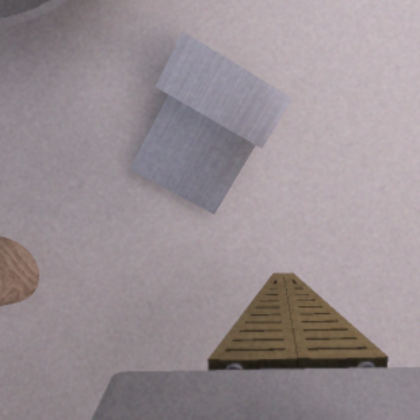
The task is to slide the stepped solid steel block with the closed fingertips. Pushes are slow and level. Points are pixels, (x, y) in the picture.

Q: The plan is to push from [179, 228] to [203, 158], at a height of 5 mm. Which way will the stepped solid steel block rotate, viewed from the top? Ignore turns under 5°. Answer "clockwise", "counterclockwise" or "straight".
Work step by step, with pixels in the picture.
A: In the picture, it goes mostly up.
The center of mass is at [216, 112].
The push's line passes through the center of mass.
Pushing up, through the center of mass, slides it with almost no turn.
Answer: straight
